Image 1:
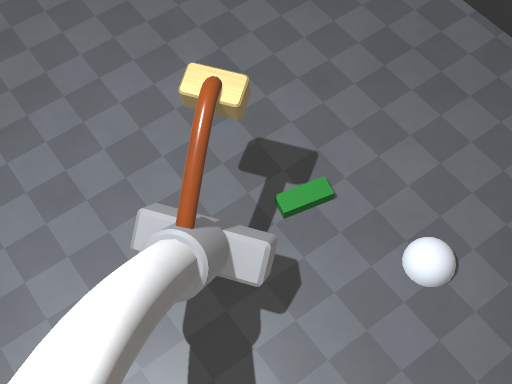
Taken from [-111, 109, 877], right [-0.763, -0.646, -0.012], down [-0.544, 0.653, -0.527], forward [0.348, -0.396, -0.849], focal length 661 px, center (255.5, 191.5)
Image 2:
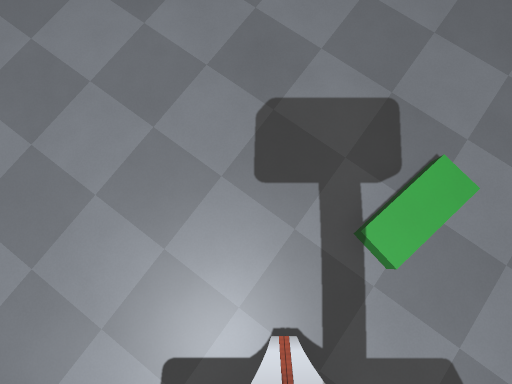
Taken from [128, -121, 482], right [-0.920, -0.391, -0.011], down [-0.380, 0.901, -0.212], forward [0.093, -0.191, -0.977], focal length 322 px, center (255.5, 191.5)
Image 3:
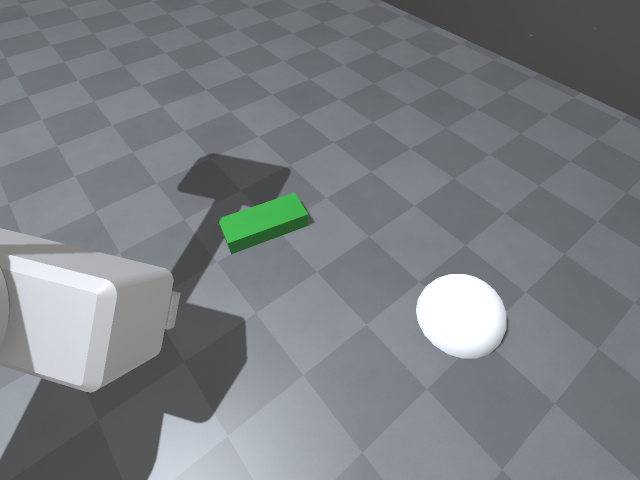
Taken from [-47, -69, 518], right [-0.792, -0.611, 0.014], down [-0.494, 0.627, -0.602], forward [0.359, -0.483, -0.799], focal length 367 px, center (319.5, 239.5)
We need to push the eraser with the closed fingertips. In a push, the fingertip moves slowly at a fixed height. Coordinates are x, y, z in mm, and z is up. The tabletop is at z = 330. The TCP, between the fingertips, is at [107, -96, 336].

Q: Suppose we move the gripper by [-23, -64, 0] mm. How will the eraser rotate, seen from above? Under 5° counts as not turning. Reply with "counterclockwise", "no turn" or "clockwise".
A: clockwise

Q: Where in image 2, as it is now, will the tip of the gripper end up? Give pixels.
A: [384, 220]
